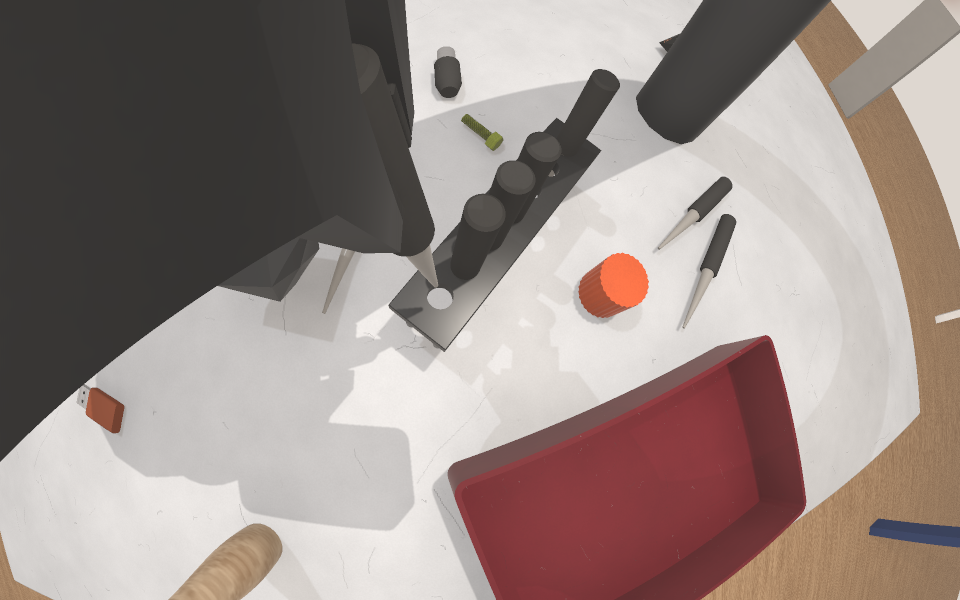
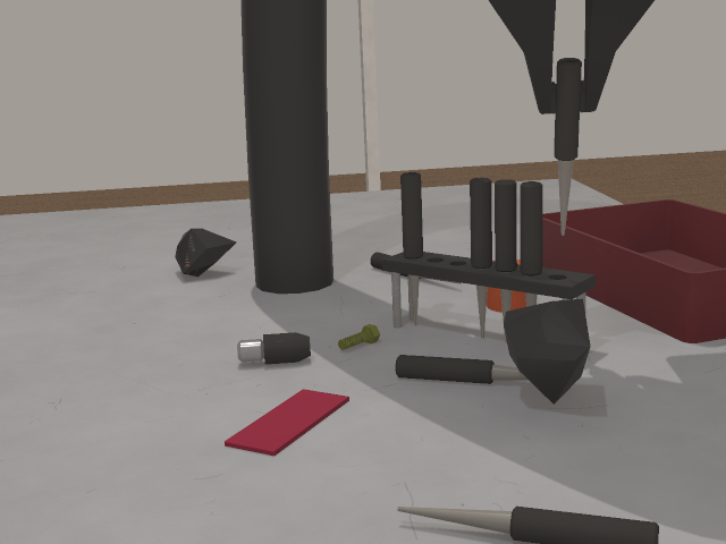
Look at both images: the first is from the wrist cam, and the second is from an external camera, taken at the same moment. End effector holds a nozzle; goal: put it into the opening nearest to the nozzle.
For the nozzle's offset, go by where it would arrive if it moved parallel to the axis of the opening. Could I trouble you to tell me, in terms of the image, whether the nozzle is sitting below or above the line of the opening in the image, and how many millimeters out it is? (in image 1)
Below, 2.2 mm
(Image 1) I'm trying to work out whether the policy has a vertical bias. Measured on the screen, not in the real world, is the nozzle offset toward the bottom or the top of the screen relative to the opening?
Bottom
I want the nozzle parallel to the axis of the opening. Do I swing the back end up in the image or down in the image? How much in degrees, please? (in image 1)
0 degrees
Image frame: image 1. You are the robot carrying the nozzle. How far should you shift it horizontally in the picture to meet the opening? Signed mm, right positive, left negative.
+2.5 mm
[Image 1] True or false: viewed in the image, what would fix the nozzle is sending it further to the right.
True
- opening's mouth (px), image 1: [440, 296]
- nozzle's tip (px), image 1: [435, 285]
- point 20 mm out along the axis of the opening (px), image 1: [443, 281]
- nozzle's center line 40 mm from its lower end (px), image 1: [410, 235]
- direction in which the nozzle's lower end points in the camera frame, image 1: [0.03, 0.24, 0.97]
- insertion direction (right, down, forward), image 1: [-0.15, 0.23, 0.96]
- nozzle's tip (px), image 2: [562, 234]
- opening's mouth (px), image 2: [557, 277]
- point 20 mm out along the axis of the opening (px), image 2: [557, 239]
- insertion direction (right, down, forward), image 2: [0.04, 0.96, 0.26]
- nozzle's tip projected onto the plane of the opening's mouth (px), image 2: [562, 278]
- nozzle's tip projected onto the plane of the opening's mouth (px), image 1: [433, 301]
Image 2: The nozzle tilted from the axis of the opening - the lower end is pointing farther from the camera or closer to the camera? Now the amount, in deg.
farther, 10 degrees
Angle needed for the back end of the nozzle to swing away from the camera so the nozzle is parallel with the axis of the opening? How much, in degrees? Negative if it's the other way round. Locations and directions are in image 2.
10
